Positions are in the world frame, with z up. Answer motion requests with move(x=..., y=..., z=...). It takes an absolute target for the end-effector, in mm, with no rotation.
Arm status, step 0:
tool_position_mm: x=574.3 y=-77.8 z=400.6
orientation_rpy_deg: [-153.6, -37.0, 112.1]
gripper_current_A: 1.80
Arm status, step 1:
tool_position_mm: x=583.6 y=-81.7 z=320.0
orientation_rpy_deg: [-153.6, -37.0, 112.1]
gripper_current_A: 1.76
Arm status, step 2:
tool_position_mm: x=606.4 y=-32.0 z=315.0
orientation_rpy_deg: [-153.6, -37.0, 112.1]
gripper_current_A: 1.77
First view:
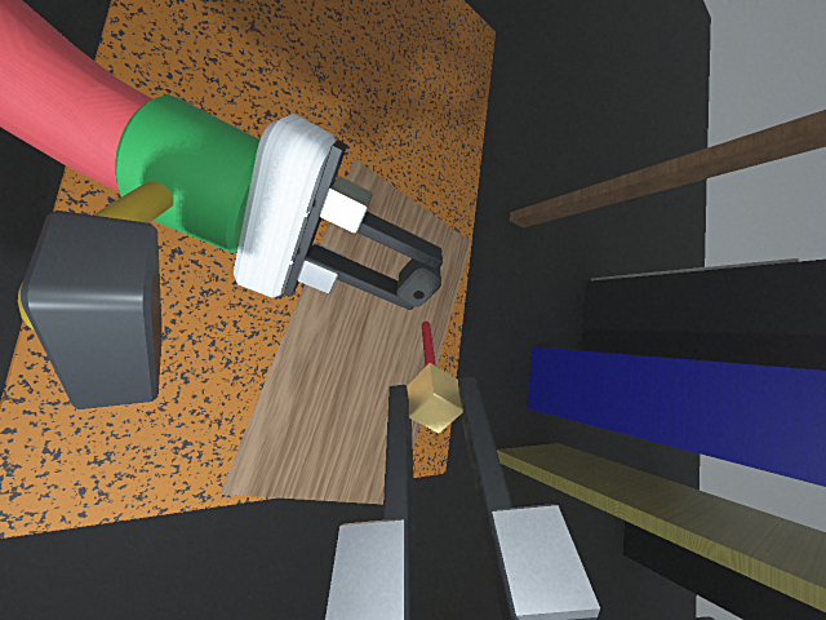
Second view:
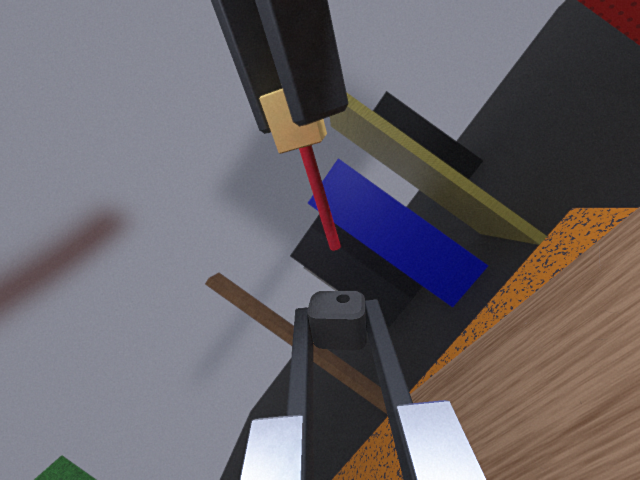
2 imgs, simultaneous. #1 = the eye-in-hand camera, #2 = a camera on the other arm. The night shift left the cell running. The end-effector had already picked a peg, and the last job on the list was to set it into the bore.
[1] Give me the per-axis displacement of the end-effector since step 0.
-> x=32.1 y=45.8 z=-85.6
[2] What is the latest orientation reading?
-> [-153.6, -37.0, 112.1]
